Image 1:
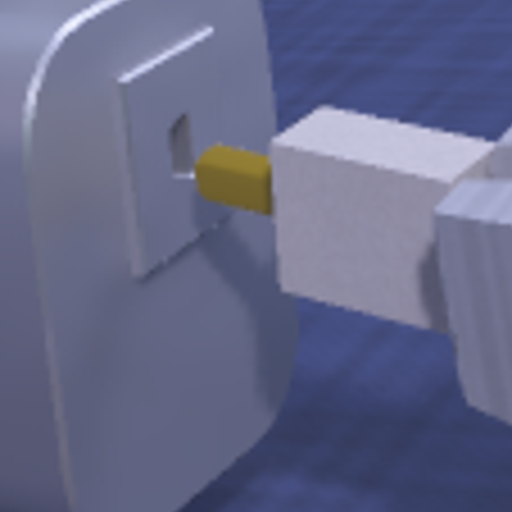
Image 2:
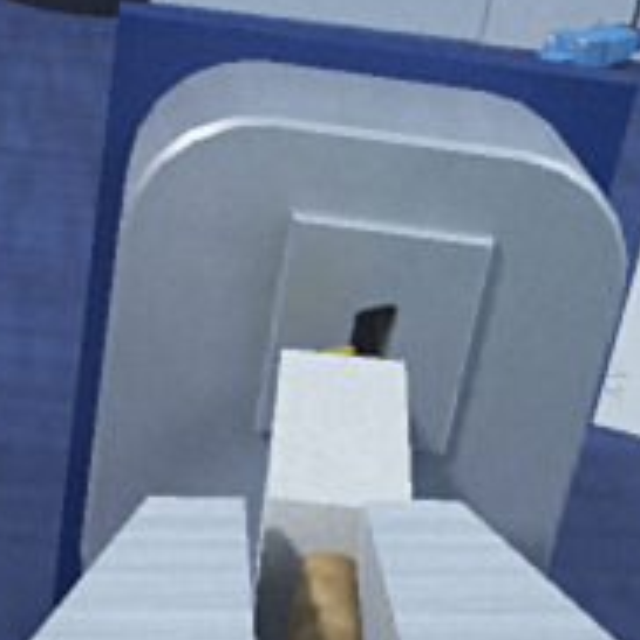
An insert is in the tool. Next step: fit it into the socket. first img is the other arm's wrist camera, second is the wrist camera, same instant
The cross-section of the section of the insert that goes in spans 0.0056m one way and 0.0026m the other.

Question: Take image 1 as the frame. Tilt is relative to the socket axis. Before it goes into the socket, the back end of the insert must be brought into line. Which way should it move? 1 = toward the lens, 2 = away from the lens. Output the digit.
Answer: 2
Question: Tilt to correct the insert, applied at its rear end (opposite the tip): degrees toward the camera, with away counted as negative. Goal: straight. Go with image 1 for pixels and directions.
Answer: -2°
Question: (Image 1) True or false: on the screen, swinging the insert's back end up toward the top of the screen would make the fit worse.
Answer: False
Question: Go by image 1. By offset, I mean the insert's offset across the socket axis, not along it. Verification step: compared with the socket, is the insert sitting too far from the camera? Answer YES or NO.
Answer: NO
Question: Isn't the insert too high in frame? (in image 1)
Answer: No
